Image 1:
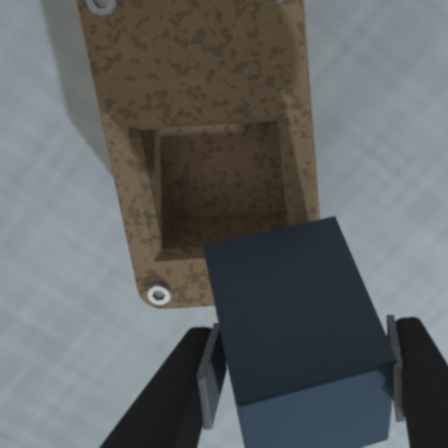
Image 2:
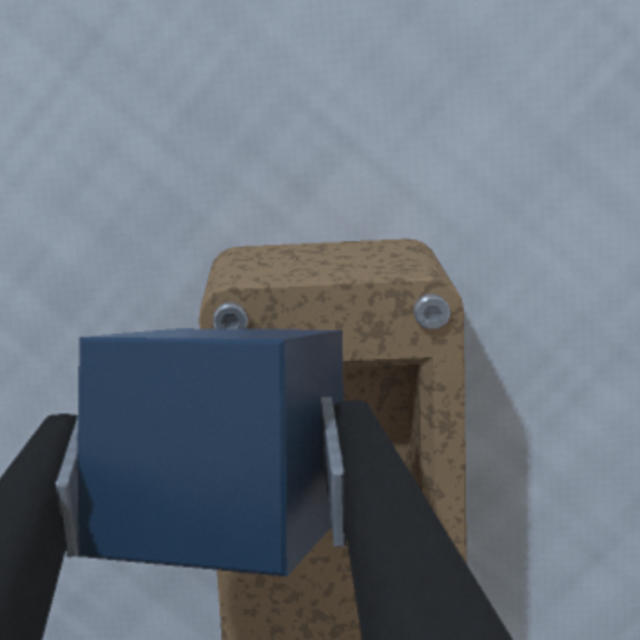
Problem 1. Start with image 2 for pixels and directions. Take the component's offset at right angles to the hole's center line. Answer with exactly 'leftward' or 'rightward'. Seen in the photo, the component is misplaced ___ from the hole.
leftward

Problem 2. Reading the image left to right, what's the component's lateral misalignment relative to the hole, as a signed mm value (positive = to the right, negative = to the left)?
-12.2 mm

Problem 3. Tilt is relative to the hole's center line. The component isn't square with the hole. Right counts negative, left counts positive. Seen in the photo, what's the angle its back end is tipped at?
14°

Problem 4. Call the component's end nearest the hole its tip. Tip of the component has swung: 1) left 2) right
2

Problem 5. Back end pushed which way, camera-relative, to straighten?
Away from the camera.

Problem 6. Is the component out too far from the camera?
No

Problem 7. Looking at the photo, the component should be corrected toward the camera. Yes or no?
No

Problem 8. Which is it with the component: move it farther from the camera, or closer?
Move it farther from the camera, 13.5 mm.
